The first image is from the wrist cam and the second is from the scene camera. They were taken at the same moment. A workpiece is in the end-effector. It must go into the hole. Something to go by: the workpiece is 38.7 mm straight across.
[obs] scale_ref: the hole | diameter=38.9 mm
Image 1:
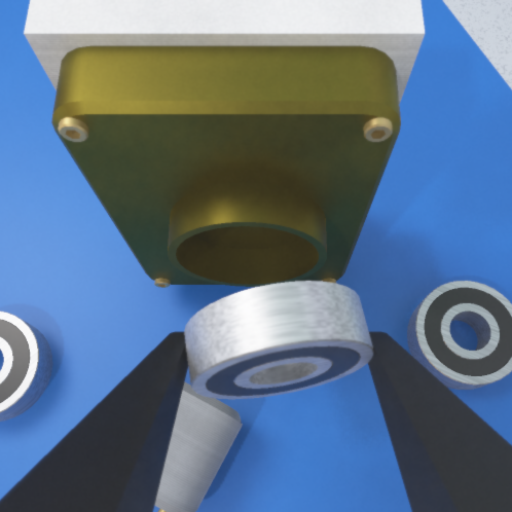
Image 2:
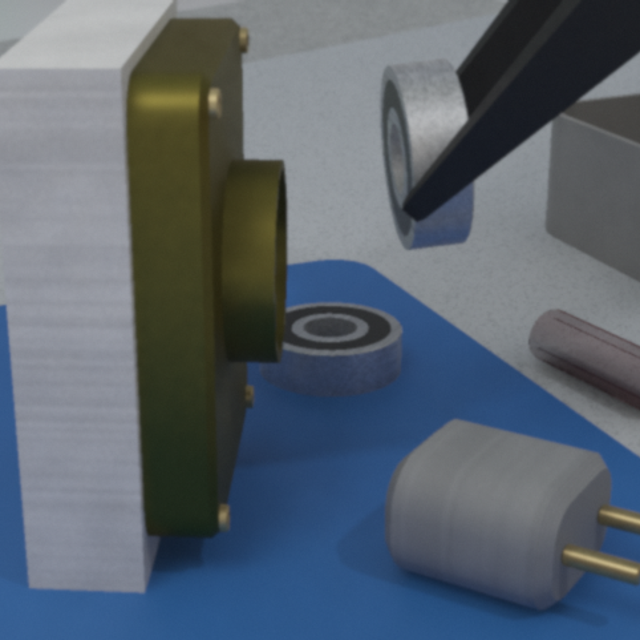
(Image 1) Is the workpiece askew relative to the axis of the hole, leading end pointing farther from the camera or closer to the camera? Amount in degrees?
5.0° farther

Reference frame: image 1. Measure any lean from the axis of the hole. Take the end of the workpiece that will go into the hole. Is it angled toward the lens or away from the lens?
Away from the lens

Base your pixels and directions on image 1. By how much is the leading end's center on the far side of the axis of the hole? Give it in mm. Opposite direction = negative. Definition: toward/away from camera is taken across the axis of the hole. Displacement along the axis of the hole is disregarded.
-20.9

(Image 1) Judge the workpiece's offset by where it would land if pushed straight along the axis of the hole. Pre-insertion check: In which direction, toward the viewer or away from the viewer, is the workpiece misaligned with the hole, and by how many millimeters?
Toward the viewer, 20.9 mm

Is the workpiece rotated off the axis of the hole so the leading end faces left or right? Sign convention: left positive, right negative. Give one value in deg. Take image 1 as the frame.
+10.0

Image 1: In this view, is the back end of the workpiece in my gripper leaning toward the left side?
No
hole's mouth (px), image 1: [247, 259]
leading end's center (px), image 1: [273, 321]
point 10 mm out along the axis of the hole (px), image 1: [247, 293]
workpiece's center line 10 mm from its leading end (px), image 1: [281, 365]
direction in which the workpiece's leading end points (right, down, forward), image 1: [-0.18, -0.91, 0.38]
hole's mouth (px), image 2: [281, 261]
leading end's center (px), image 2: [397, 158]
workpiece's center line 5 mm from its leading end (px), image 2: [420, 155]
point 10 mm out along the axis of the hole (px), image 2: [328, 262]
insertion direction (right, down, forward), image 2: [-0.99, -0.02, 0.12]
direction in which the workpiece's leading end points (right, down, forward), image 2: [-0.99, 0.12, -0.01]
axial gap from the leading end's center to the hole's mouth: 24.0 mm
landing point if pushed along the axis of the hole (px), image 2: [283, 158]
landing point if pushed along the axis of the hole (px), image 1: [273, 223]
